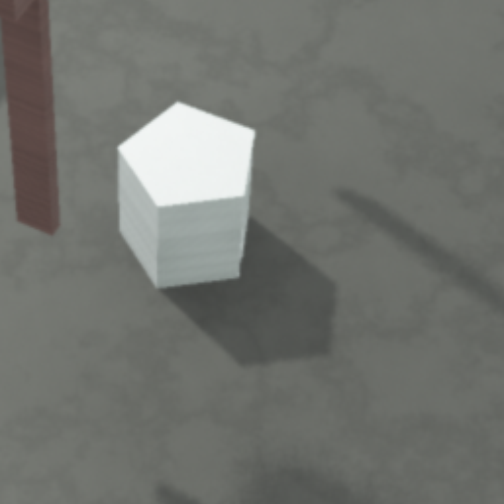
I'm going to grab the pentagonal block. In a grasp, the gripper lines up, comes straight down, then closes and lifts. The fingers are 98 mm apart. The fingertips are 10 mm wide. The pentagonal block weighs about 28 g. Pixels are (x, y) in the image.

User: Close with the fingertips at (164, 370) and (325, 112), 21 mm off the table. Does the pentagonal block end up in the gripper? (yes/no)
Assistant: no
